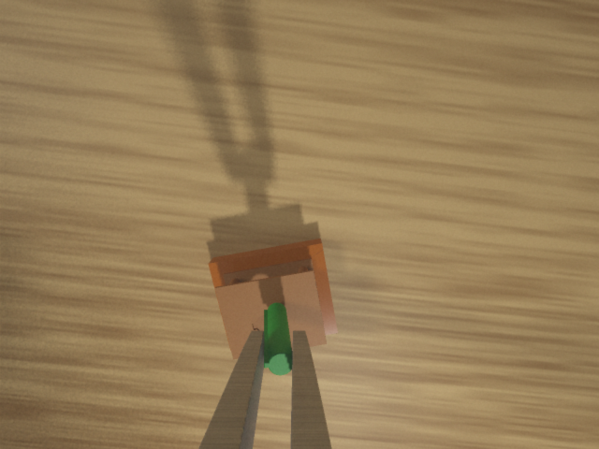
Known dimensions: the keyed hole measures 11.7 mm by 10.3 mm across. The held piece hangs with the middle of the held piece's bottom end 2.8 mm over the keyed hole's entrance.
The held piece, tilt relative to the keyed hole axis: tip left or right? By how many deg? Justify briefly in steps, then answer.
Tip at [276, 311]
30 mm back along its center line: [279, 348]
If it were straight, that would be at [271, 349]
The difference has a component of 7.5 px right
At about 2.65 px/mm, that's 7.5 / 2.65 = 2.8 mm
Its tail end leans asin(2.8 / 30) = 5° that way, so its tip points left
Answer: left, 5 deg
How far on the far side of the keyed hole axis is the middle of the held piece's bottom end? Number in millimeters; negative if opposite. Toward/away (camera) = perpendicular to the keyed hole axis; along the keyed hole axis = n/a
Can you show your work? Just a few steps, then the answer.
Tip at [276, 311], keyed hole at [266, 324]
Gap along the axis ≈ 2.8 mm
Pushed straight in, it lands at [277, 308]
Its miss has a component of 17.9 px closer to the camera
Scale that way ≈ 1.9 px/mm
Offset = 17.9 / 1.9 = 9.4 mm
Answer: -9.4
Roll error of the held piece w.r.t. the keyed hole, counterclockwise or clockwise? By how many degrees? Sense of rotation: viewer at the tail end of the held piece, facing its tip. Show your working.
Across its tip, its midline runs from [265, 311] to [287, 310]
Matched to the keyed hole, that would run from [265, 313] to [287, 308]
So it's rolled about 11° clockwise
Answer: clockwise, 11 deg
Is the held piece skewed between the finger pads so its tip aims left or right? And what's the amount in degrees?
left, 6 deg
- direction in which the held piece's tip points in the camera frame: [-0.10, -0.19, 0.98]
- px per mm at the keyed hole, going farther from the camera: 1.9
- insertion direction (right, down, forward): [0.00, -0.21, 0.98]
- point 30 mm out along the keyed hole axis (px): [258, 365]
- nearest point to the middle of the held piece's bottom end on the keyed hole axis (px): [265, 327]
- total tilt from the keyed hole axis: 6 deg
